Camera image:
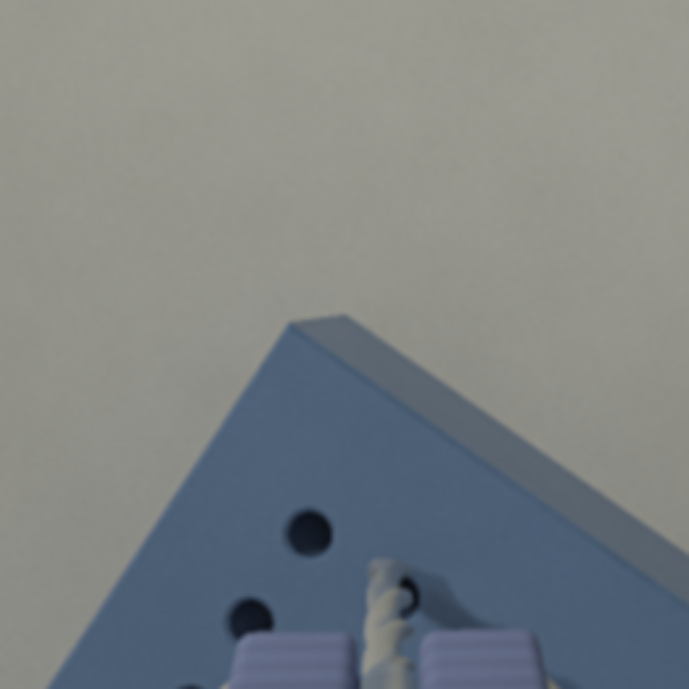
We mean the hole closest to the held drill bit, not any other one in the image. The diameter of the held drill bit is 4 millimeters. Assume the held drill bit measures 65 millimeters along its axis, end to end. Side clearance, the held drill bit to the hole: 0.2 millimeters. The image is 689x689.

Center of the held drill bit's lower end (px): (389, 568)
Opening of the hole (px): (396, 598)
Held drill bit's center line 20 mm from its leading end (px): (389, 627)
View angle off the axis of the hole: 16.6°
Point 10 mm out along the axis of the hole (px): (372, 621)
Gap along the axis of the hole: 2.9 mm
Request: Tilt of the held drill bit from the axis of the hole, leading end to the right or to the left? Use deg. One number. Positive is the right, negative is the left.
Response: -12.3
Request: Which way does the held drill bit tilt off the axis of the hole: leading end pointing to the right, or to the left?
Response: Left
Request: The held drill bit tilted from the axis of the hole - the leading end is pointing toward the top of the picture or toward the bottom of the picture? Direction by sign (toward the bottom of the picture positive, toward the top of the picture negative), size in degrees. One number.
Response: -3.2
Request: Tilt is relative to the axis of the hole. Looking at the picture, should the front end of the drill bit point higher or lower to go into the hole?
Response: lower
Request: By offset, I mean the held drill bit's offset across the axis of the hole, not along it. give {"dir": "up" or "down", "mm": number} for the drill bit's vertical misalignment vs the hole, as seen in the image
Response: {"dir": "up", "mm": 3.4}
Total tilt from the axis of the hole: 12.7°
